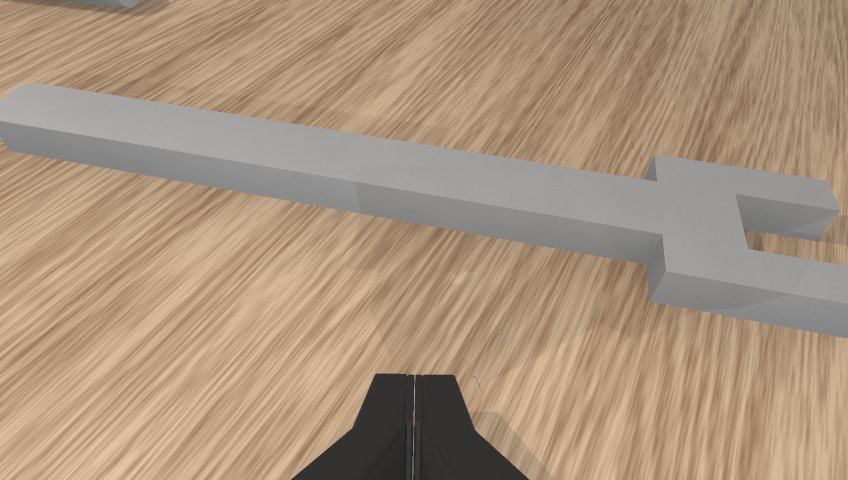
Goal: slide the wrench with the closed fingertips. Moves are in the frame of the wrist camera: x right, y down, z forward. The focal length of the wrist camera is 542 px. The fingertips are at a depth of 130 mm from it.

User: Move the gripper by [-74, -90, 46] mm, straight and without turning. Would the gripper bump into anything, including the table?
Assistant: No.

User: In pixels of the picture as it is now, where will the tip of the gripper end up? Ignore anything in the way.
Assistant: [189, 86]
